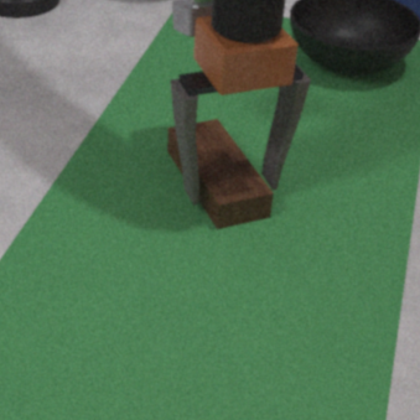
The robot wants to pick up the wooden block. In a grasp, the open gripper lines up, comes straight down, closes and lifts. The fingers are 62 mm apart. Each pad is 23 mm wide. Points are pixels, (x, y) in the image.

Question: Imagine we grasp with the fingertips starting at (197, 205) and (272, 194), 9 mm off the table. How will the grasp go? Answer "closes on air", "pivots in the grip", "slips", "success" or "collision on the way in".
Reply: success
